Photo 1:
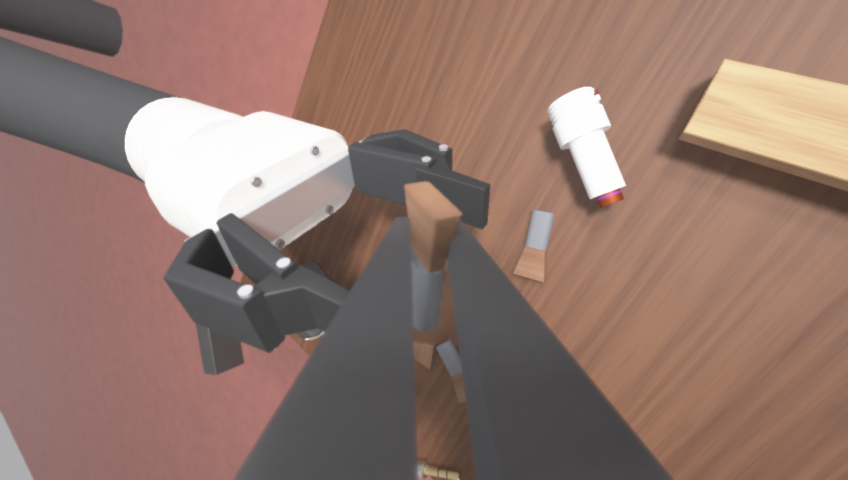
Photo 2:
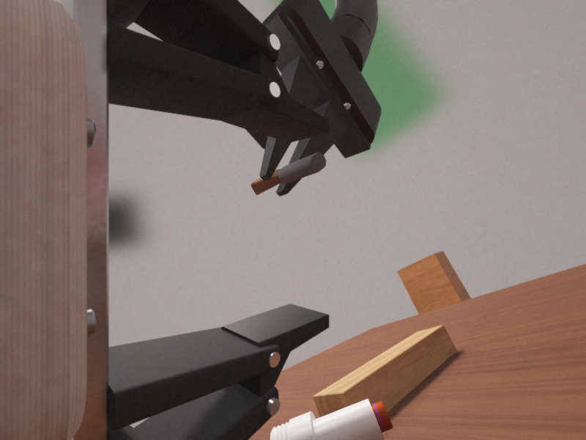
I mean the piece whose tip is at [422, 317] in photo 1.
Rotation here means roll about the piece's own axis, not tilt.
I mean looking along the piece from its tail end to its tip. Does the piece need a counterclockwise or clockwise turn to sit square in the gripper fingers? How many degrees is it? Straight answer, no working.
22° clockwise
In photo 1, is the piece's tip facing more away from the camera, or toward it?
Away
